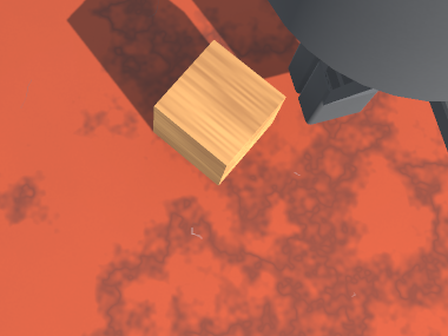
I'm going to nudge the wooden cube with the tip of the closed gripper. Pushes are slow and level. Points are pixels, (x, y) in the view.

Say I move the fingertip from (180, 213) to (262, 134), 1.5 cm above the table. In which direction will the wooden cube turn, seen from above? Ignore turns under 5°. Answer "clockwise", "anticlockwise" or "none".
anticlockwise
